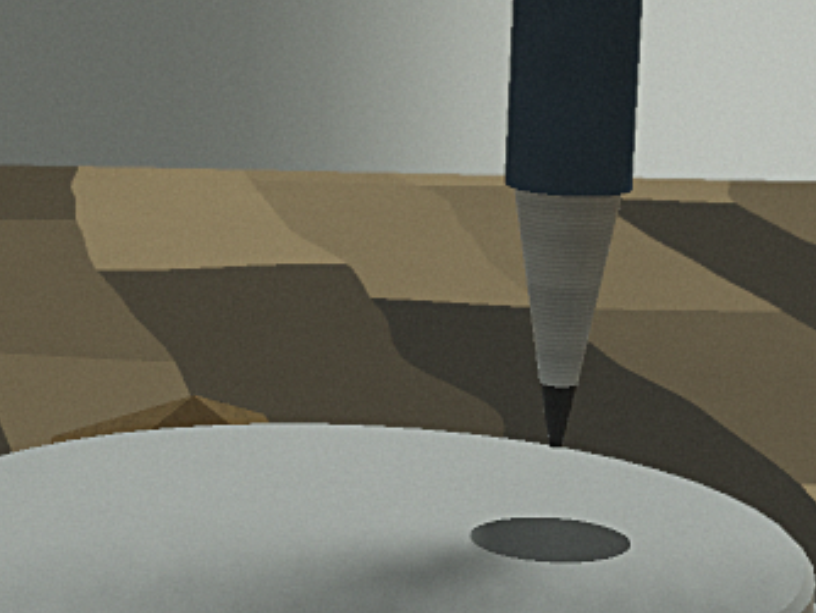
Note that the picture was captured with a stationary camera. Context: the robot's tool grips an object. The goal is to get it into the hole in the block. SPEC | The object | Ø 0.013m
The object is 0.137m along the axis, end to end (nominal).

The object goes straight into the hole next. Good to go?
Yes. It's lined up and straight, so push it straight in.

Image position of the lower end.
[555, 446]

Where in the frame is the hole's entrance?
[550, 539]

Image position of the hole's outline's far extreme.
[551, 517]

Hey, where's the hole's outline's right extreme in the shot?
[630, 544]

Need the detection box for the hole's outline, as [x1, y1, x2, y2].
[470, 517, 630, 562]

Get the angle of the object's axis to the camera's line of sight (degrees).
76°

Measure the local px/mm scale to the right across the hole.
9.7

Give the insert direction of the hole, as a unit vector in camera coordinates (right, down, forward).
[-0.07, 0.97, 0.23]

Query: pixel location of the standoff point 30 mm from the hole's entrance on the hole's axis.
[567, 254]

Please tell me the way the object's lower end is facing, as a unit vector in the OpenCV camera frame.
[-0.06, 0.97, 0.22]

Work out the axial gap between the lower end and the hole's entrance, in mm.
10 mm

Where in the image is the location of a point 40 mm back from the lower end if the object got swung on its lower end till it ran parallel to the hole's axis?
[579, 59]

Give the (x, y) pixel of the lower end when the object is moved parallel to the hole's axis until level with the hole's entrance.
[550, 536]
